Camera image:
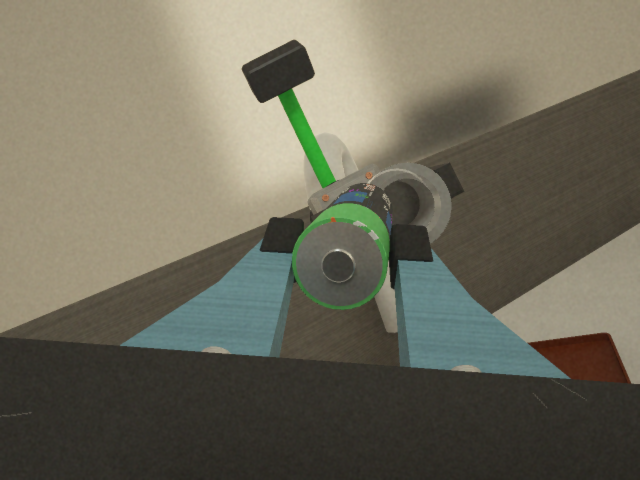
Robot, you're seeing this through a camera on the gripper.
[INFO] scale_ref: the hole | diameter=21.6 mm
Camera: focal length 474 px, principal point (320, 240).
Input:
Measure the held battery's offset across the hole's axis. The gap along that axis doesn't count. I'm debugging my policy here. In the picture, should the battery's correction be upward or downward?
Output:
Upward
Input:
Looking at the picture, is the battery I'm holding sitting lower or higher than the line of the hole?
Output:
lower
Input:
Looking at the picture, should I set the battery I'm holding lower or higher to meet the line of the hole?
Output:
higher
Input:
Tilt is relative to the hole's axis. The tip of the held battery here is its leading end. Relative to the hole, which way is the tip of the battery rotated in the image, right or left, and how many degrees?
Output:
Right, 6 degrees
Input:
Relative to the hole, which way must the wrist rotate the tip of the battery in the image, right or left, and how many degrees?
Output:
Left, 6 degrees
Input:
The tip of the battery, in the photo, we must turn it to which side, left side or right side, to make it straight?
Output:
left
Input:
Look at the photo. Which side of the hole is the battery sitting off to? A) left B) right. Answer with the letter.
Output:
A
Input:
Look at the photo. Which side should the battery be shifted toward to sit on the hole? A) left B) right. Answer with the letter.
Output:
B
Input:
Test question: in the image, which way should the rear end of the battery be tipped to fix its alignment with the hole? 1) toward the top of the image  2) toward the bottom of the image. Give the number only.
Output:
1
